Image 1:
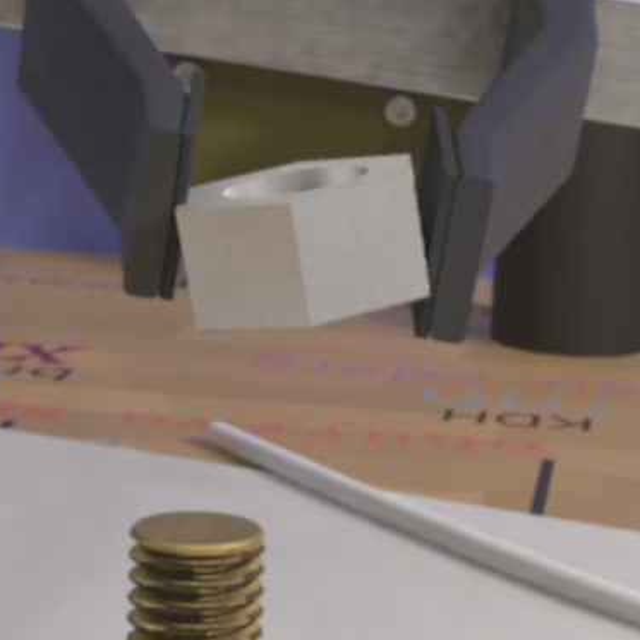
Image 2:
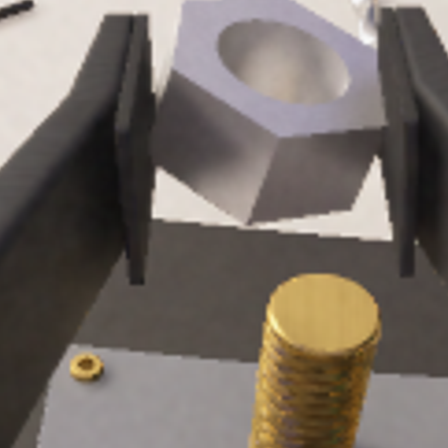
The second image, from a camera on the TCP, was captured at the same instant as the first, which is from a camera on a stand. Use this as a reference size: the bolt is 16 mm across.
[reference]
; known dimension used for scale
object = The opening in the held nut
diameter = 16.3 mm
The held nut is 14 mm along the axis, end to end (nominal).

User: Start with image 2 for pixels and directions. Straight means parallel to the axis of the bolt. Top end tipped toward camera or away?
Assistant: away

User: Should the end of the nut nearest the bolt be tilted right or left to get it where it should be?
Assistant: right

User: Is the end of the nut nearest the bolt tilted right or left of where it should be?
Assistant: left

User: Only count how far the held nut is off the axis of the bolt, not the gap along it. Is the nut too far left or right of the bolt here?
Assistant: left

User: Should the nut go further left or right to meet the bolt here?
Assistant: right
